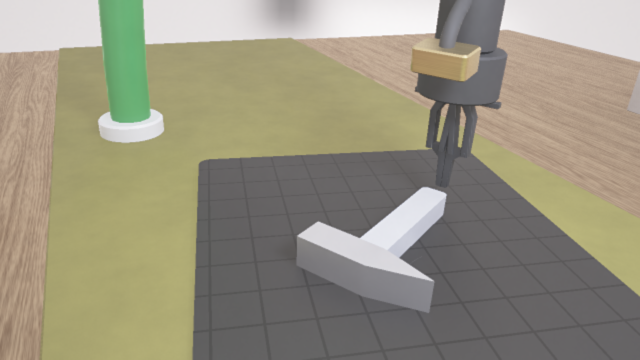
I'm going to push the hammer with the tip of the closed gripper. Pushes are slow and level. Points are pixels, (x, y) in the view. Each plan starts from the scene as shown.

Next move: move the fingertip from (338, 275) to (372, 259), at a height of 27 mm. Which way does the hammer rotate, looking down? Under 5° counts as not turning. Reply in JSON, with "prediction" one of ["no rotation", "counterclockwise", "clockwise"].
{"prediction": "counterclockwise"}

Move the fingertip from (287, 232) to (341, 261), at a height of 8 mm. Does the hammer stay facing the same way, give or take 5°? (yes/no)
yes

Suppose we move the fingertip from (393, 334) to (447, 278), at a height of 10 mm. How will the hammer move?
It slides, and turns counterclockwise by about 30° (seen from above).

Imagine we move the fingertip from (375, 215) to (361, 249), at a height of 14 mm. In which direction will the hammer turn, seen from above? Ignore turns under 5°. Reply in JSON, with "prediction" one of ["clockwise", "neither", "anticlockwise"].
{"prediction": "clockwise"}

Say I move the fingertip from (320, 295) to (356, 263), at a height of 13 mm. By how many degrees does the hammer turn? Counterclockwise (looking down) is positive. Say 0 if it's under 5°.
0

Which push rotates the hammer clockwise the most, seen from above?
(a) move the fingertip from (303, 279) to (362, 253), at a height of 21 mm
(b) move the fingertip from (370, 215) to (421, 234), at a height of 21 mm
(b)

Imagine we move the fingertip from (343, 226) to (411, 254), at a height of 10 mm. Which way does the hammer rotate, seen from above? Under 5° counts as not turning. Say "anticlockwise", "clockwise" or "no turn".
clockwise

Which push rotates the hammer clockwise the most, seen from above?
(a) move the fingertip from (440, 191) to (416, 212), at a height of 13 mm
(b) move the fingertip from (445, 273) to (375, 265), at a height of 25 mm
(b)

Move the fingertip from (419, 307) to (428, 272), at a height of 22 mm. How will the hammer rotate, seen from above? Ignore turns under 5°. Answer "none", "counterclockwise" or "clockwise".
counterclockwise

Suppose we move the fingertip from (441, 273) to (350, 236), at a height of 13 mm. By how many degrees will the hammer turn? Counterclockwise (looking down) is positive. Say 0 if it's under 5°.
49
